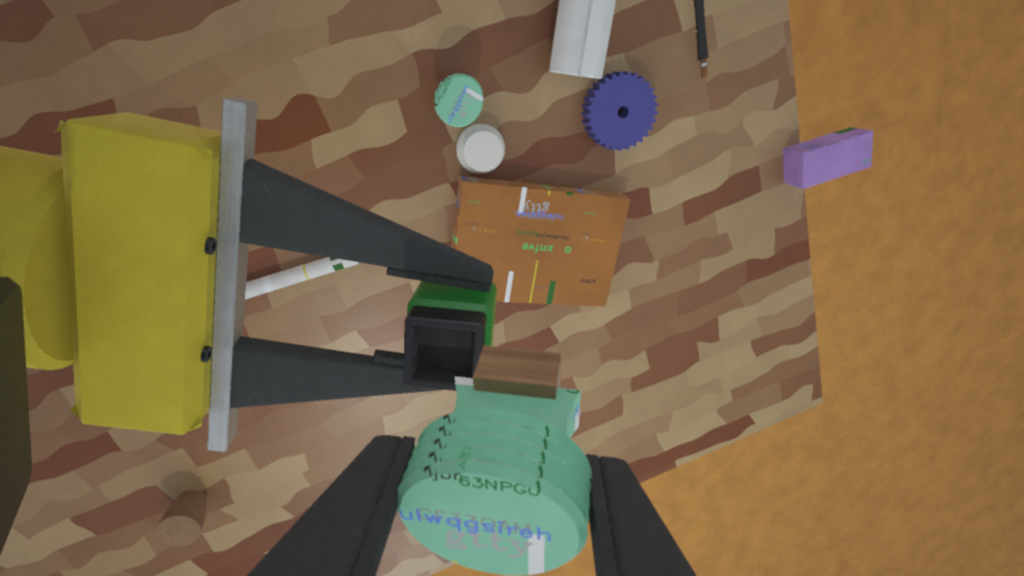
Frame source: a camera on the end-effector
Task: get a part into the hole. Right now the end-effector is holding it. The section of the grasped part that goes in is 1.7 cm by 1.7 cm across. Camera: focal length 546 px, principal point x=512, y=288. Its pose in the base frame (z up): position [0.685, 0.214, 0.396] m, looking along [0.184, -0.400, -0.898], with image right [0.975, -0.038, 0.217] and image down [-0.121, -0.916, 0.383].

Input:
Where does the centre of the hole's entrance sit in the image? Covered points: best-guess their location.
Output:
x=442, y=356
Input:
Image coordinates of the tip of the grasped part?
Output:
x=523, y=376
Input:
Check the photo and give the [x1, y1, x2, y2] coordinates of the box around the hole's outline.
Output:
[411, 325, 474, 385]
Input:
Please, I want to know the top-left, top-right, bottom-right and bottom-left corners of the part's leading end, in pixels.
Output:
x=486, y=345, x=559, y=352, x=557, y=406, x=489, y=398
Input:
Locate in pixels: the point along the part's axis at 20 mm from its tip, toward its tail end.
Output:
x=506, y=446
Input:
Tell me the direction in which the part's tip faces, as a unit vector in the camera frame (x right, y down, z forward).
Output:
[0.18, -0.54, 0.82]
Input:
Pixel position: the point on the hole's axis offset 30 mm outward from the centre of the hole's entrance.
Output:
x=422, y=415
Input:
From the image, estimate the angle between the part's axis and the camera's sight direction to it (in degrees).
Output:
44
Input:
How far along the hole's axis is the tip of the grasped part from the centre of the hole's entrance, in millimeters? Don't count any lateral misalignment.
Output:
32.1 mm
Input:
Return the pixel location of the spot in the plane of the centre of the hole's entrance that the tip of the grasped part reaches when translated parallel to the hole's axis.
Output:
x=525, y=319
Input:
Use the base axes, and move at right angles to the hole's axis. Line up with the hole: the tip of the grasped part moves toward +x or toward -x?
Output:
-x
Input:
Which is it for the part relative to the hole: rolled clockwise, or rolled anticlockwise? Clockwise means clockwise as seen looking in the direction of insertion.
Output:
Anticlockwise
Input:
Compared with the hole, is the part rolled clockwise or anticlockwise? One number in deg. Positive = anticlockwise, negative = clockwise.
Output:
5
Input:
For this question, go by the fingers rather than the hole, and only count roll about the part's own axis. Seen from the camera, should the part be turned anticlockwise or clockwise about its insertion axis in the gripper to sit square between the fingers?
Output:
Clockwise
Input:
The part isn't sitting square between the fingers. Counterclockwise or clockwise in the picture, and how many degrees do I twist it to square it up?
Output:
Clockwise, 6°
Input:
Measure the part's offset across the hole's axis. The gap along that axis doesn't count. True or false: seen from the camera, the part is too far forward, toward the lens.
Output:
True
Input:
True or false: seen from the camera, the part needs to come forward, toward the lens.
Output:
False
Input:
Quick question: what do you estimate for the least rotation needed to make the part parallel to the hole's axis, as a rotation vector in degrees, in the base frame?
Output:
[-12, 8, -4]
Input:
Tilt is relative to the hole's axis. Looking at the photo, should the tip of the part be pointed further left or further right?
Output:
It should be pointed further left.
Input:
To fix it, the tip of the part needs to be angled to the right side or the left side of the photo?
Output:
It needs to be angled to the left side.
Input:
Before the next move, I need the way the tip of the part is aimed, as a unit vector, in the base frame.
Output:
[0.39, 0.16, -0.91]
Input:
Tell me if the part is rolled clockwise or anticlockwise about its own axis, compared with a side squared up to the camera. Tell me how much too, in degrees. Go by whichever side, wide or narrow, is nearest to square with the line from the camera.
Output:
10° anticlockwise
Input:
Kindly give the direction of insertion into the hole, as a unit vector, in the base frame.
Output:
[0.25, -0.05, -0.97]
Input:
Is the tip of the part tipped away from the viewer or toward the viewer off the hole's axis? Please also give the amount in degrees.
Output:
14° toward
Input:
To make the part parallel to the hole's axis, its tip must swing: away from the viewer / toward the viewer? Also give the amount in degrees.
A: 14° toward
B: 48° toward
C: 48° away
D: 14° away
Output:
D
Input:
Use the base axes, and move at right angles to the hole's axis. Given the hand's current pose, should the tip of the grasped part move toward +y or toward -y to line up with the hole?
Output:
-y
